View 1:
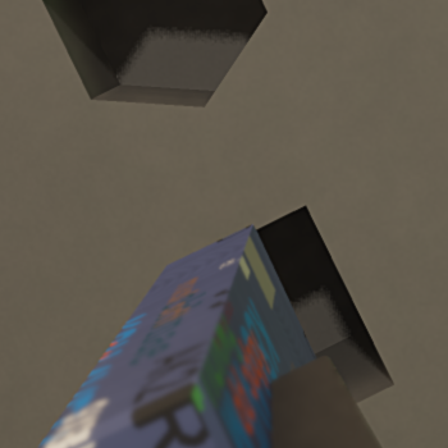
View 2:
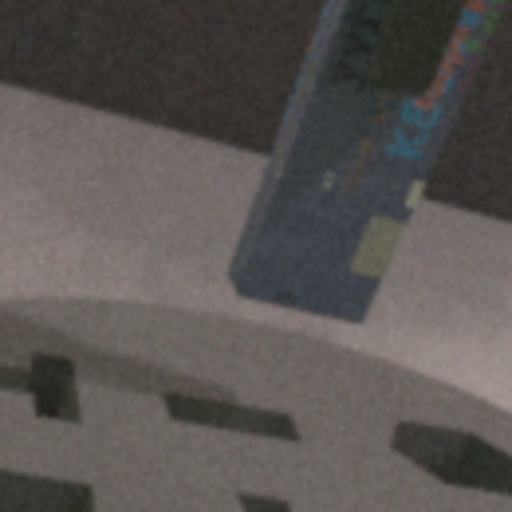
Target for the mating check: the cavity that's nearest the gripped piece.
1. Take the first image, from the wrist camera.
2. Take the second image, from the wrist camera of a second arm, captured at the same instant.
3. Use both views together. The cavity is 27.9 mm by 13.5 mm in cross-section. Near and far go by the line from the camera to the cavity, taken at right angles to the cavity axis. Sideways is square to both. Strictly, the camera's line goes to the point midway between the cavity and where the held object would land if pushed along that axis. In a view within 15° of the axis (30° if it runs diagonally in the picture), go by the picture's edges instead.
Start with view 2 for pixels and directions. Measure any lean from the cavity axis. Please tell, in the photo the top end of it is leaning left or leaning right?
right
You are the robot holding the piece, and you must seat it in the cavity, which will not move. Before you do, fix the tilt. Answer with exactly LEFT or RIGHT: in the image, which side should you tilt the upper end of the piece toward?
LEFT
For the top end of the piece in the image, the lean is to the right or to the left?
right
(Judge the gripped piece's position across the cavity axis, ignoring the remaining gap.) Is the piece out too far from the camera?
Yes
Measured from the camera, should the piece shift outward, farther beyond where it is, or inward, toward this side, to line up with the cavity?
Inward
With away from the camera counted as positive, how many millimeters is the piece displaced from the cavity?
6 mm
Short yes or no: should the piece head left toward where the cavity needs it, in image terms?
Yes
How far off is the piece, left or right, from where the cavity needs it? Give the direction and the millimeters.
4 mm right
